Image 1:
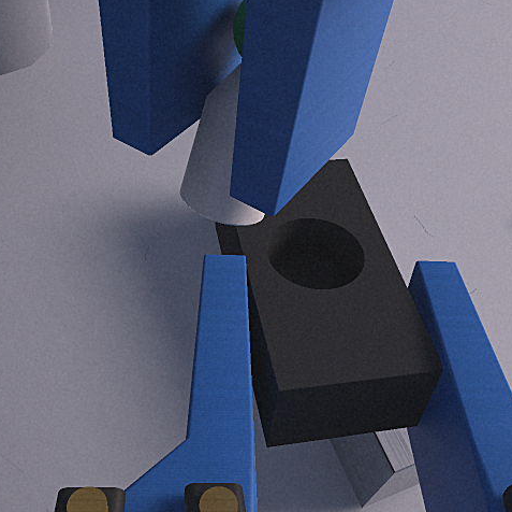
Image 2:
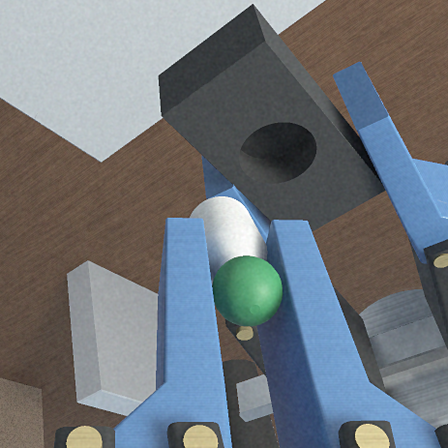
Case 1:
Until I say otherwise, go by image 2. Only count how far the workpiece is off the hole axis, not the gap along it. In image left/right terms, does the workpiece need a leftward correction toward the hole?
No
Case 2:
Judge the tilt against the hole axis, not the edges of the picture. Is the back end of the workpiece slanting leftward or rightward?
It slants rightward.
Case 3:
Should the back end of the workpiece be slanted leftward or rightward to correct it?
It should be slanted leftward.
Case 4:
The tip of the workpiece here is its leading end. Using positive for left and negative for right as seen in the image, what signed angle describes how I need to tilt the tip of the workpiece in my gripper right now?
-8°
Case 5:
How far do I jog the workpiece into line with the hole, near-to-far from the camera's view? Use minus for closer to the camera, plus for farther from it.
-6.4 mm
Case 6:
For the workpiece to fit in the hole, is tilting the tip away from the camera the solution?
No
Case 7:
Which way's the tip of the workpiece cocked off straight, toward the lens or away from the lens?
Away
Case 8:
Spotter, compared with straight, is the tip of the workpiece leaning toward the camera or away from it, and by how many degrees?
Away from the camera, 19°
